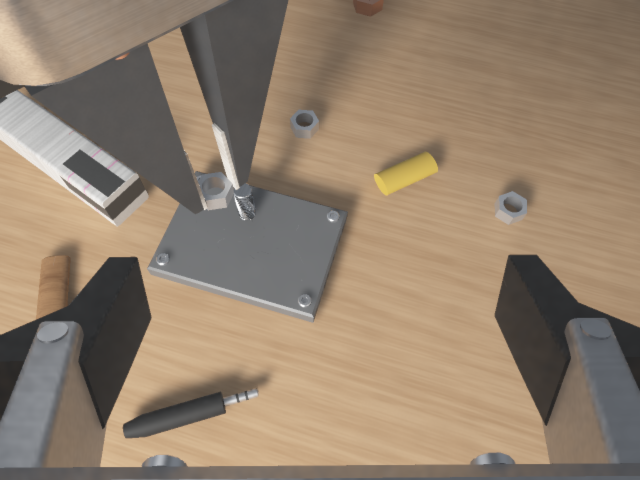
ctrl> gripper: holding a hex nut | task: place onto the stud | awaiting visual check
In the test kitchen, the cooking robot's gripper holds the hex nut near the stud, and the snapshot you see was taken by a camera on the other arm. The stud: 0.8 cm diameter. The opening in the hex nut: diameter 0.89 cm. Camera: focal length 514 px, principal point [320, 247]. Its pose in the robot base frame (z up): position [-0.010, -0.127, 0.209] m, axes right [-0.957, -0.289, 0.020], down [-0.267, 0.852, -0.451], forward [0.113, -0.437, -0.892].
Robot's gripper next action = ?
Swing the hex nut's upper end 3° left and 3° towards the camera, pivoting on its leading end. Shift the hex nut 11 mm right and 5 mm away from the camera. Then push it straight on.
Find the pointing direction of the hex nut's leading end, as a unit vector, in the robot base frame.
[0.02, 0.08, -1.00]
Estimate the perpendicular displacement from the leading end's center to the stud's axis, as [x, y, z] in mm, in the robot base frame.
[-6.8, -10.0, 0.0]
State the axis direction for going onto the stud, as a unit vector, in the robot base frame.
[0.00, 0.00, -1.00]
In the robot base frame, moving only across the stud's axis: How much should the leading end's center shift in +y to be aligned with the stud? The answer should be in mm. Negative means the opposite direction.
-10
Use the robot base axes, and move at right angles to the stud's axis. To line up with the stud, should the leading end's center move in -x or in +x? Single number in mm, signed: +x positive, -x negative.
-7
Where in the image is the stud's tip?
[242, 190]
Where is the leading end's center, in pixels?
[215, 196]
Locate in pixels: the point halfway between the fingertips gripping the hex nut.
[218, 194]
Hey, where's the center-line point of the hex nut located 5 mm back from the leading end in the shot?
[214, 188]
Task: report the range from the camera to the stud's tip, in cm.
21.9 cm
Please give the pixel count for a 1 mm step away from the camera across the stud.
2.0
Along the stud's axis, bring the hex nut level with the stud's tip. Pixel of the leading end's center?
[218, 205]
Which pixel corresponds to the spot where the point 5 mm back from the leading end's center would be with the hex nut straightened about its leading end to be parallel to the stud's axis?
[213, 189]
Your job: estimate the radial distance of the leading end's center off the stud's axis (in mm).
12 mm
